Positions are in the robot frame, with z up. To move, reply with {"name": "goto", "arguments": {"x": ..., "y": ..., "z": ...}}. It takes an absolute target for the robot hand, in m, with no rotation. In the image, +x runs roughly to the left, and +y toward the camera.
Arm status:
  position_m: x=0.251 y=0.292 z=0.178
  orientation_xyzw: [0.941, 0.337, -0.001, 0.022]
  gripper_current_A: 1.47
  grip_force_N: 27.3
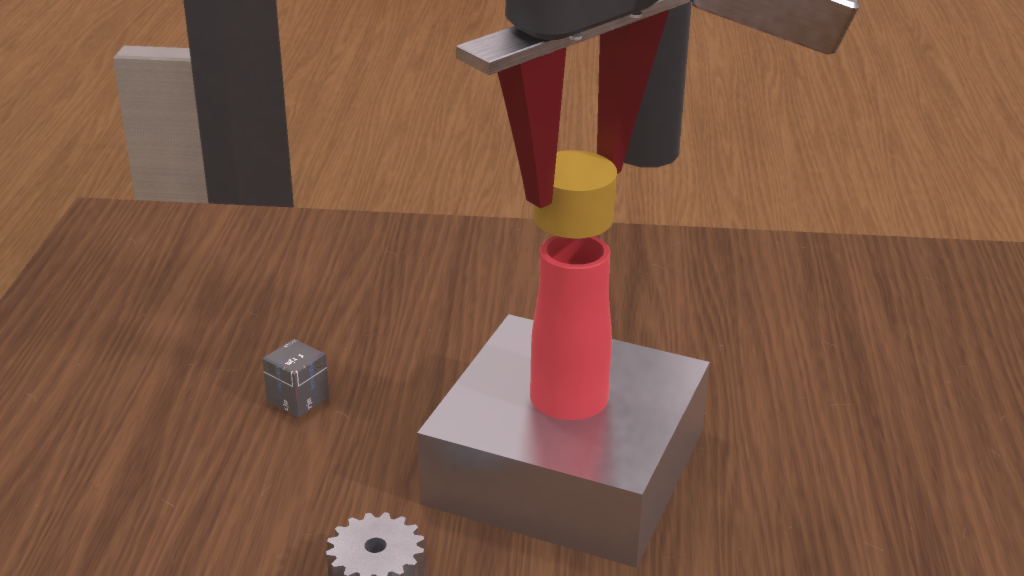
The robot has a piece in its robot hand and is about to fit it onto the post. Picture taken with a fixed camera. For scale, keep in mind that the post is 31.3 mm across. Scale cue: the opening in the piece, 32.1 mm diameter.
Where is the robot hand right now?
x=0.251 y=0.292 z=0.178
